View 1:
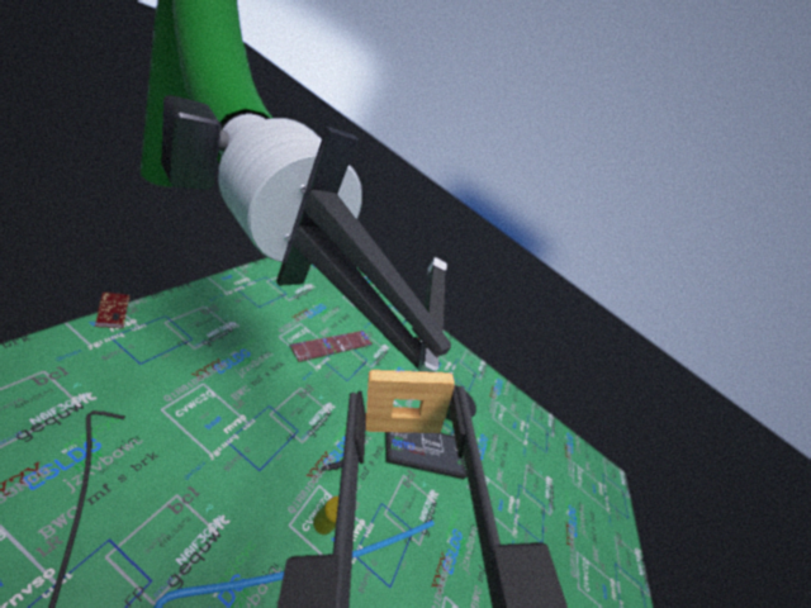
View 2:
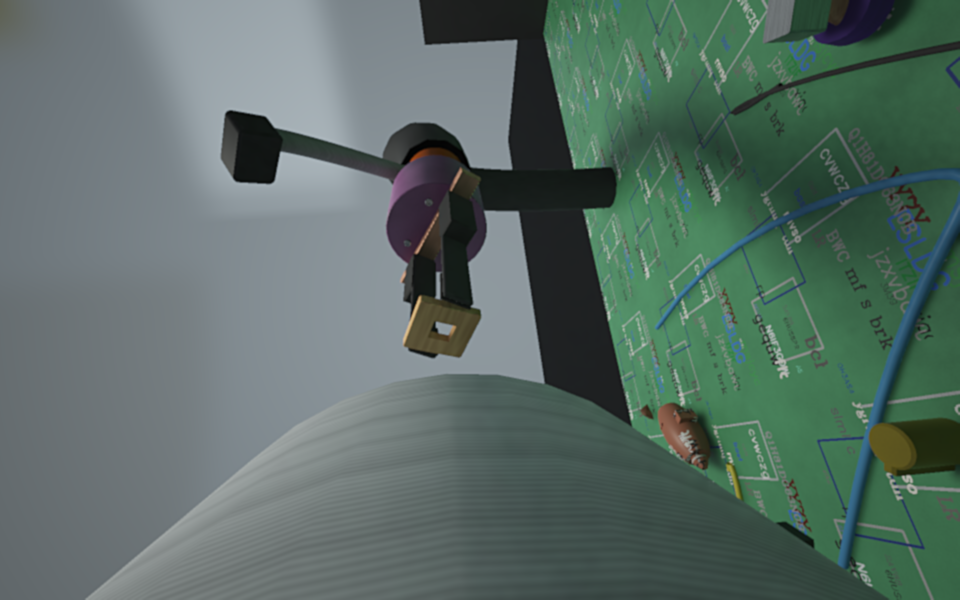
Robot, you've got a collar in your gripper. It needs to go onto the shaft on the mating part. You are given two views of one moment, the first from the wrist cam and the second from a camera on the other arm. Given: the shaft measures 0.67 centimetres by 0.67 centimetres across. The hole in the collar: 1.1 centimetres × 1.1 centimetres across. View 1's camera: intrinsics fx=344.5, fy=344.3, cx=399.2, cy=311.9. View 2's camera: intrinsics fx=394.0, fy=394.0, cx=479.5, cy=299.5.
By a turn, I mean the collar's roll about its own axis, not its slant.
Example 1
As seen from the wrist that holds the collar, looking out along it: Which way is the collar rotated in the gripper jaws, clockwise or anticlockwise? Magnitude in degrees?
Clockwise, 8.3 degrees
